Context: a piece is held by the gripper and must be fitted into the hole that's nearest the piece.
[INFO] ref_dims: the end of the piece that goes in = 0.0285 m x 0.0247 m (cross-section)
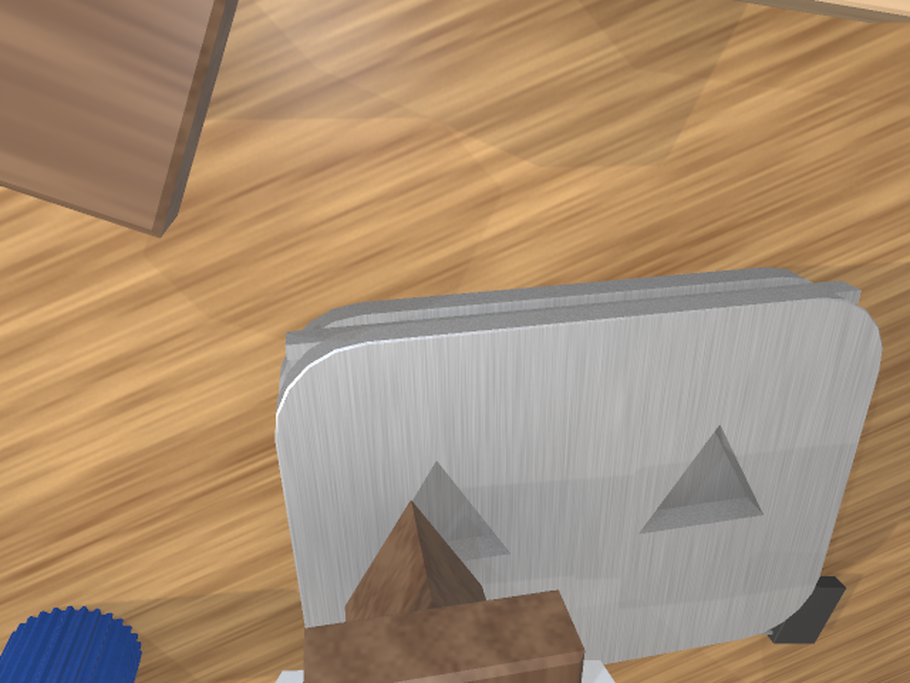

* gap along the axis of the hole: 2.4 mm
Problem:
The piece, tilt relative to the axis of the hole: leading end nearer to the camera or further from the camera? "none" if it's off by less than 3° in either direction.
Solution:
none
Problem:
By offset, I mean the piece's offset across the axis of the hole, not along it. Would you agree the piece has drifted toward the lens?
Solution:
No
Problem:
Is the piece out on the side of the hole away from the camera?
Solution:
Yes
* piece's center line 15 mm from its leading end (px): (424, 624)
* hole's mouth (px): (439, 531)
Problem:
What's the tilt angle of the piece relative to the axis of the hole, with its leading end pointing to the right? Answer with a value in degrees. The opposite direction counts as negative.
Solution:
0
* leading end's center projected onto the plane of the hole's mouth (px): (411, 556)
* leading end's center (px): (413, 565)
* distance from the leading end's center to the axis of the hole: 8.0 mm
